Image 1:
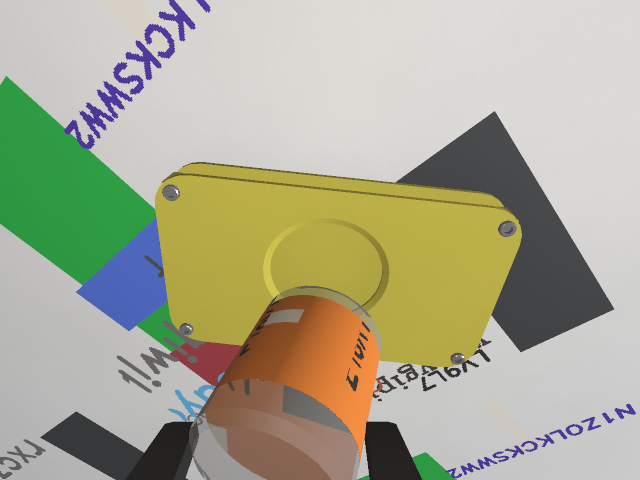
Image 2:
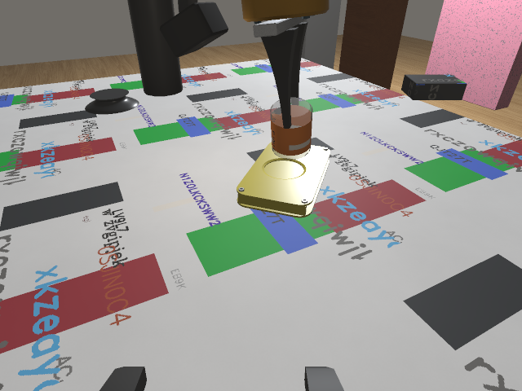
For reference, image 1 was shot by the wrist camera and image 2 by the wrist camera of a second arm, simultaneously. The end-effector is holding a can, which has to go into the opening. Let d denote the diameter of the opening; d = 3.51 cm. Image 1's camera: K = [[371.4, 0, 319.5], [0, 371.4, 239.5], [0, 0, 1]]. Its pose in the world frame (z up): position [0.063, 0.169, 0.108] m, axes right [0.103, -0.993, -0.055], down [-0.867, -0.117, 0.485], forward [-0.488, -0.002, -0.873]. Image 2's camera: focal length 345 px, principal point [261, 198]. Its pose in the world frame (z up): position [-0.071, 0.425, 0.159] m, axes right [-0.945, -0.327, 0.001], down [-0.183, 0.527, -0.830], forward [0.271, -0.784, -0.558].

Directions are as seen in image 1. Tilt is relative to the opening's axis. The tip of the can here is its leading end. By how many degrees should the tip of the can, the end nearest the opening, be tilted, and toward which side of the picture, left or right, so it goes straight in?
12.6° to the left
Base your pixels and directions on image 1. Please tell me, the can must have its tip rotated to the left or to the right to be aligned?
To the left.
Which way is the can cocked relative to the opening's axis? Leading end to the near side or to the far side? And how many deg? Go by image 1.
Far side, 0.1°
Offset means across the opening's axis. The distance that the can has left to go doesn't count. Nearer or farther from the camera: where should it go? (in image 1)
nearer
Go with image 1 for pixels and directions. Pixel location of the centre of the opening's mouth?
[325, 274]
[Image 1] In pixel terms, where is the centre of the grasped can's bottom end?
[322, 331]
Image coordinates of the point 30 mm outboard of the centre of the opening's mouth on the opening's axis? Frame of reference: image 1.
[320, 345]
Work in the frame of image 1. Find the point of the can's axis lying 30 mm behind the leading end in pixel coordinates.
[283, 429]
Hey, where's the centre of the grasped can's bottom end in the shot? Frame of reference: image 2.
[291, 149]
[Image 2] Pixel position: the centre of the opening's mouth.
[283, 168]
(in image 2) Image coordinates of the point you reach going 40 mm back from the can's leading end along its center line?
[291, 107]
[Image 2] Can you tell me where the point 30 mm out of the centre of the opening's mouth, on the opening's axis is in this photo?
[285, 136]
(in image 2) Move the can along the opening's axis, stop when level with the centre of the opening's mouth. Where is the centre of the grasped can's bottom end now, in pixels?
[290, 168]
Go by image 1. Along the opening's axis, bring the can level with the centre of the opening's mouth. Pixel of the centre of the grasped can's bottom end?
[325, 289]
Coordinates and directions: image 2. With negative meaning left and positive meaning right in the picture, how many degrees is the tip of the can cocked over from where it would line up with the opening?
2.5°
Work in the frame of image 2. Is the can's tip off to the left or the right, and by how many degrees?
The right, 2.5°
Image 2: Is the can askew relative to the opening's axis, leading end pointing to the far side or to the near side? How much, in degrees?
Far side, 12.4°
